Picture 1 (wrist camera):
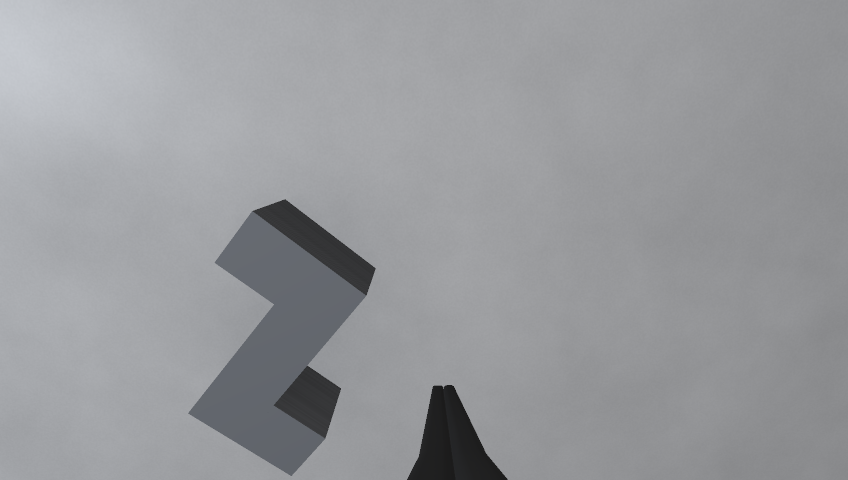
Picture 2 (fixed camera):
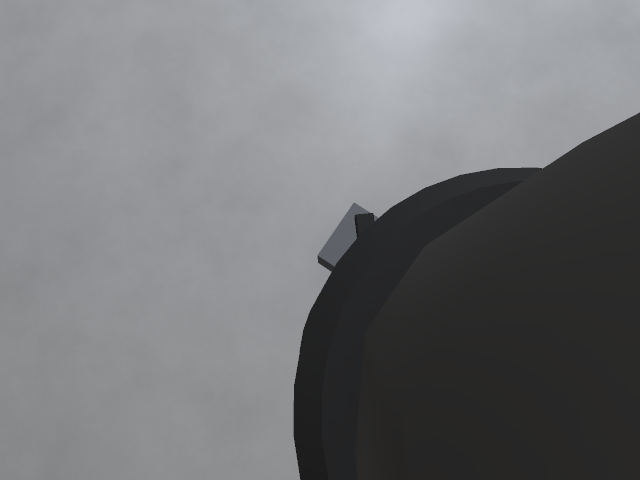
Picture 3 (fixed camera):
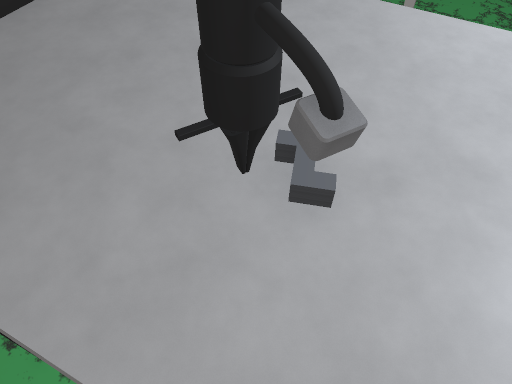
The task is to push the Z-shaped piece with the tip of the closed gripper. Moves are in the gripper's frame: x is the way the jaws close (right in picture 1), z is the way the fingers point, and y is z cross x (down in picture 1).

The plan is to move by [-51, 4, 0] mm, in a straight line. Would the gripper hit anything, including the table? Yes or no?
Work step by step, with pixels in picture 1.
Path of the gripper's tip: [442, 398] to [304, 409]
Height above the table: 15 mm to 15 mm
After 37 mm, a finger hits the Z-shaped piece at [323, 438].
Answer: Yes

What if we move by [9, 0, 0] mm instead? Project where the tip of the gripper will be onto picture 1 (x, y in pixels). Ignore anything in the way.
[467, 398]
